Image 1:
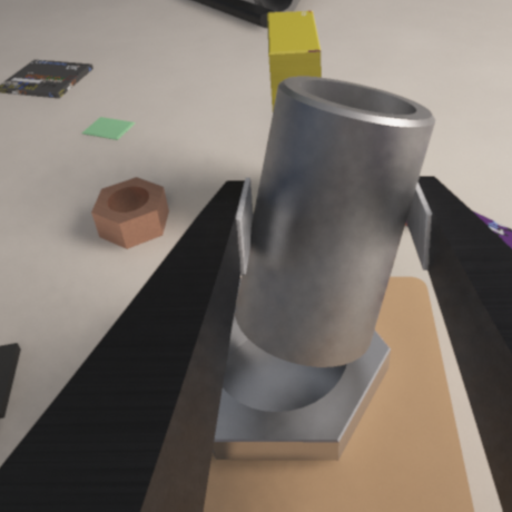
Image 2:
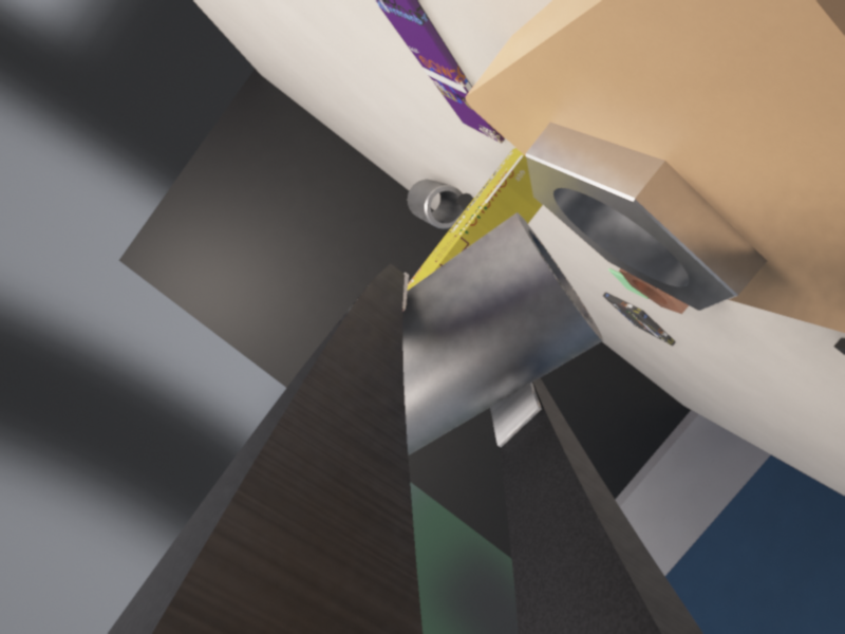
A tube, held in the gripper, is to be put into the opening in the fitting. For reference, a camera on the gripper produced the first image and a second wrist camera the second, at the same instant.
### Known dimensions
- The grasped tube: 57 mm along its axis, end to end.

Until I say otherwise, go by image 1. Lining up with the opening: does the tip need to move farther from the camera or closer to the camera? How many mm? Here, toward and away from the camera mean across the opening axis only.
farther, 3.6 mm
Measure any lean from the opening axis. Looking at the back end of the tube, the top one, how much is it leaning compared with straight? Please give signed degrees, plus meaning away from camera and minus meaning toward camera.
+16°
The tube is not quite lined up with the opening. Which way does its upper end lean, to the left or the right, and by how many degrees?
To the right, 14°
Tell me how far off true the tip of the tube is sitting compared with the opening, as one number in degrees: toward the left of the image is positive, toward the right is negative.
14°
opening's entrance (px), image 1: (280, 348)
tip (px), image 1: (303, 320)
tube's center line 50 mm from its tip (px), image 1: (350, 126)
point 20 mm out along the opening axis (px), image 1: (276, 297)
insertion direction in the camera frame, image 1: [0.03, 0.80, 0.60]
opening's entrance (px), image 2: (617, 238)
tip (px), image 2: (560, 275)
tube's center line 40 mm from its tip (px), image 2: (419, 366)
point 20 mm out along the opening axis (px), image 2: (562, 306)
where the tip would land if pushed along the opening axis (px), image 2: (603, 220)
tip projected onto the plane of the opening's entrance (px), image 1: (305, 357)
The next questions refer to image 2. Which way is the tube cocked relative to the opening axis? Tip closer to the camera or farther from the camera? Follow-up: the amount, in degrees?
closer, 10 deg
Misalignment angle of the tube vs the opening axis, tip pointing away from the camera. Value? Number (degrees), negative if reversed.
-10
